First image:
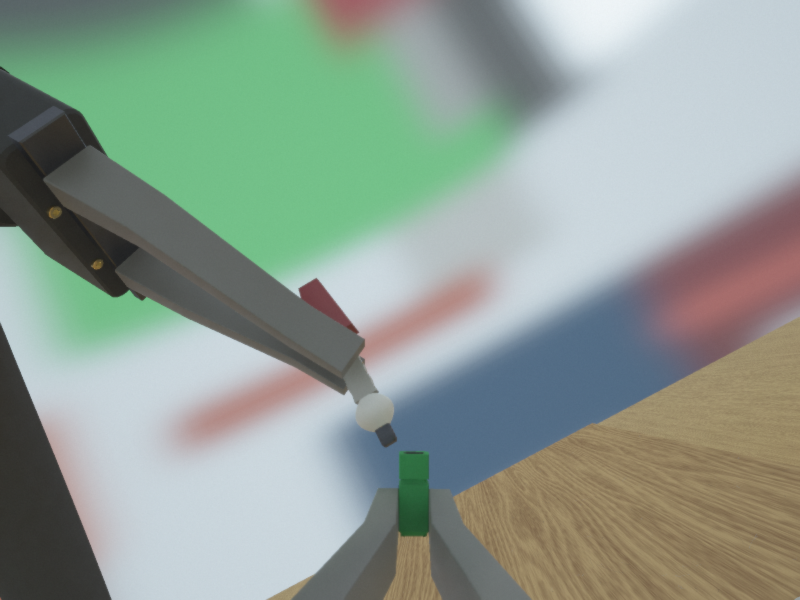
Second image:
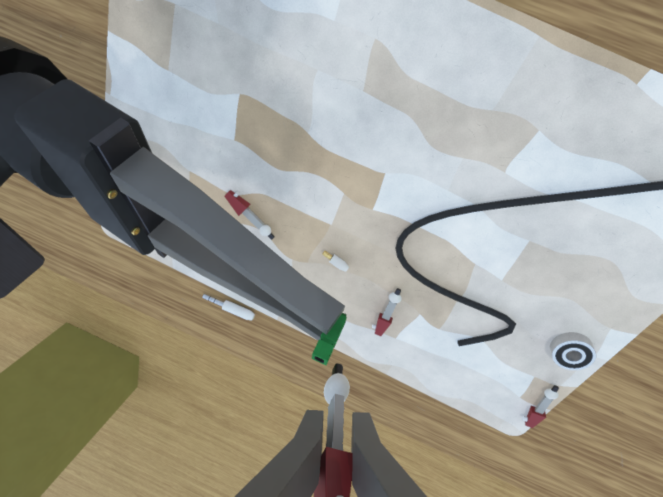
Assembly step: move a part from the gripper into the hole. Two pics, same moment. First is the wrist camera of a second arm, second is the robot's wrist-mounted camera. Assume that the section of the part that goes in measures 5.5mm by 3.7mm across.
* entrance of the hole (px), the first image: (413, 452)
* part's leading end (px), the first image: (390, 443)
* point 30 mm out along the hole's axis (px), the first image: (414, 356)
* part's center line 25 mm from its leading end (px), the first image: (358, 380)
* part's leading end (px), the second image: (337, 367)
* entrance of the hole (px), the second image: (319, 359)
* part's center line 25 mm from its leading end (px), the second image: (335, 417)
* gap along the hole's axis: 1 mm
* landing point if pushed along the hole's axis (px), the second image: (338, 363)
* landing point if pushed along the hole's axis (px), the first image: (390, 448)

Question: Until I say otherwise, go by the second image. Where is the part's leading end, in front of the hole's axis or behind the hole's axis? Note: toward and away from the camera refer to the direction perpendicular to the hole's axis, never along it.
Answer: in front

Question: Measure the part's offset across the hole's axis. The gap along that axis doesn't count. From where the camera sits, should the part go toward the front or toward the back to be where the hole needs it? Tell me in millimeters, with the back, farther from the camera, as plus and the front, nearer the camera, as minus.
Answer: +8 mm

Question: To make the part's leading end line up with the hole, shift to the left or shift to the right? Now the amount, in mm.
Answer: 9 mm left

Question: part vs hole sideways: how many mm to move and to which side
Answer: 9 mm, left

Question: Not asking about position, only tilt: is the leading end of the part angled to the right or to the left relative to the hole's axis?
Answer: left

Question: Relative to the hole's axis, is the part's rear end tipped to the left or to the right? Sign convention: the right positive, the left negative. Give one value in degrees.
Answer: 15

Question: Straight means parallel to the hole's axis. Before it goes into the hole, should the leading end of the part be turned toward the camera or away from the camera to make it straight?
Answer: toward

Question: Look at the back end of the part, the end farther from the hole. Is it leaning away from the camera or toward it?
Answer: Toward it

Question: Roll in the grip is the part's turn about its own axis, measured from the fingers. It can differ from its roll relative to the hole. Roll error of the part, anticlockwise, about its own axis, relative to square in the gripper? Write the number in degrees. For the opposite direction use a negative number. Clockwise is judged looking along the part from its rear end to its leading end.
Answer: -17

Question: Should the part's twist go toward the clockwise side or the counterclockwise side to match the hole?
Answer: counterclockwise

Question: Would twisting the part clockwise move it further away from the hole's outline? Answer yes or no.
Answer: Yes
